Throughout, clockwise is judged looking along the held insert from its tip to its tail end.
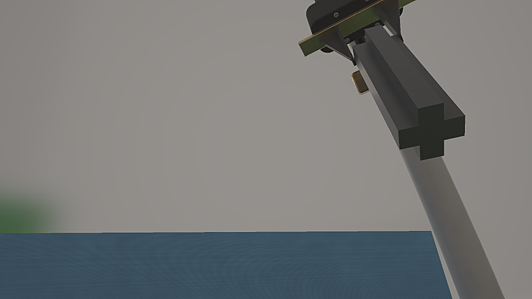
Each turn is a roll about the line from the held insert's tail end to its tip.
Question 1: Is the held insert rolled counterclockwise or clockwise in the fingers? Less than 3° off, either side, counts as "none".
clockwise
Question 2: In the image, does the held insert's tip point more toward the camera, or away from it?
toward
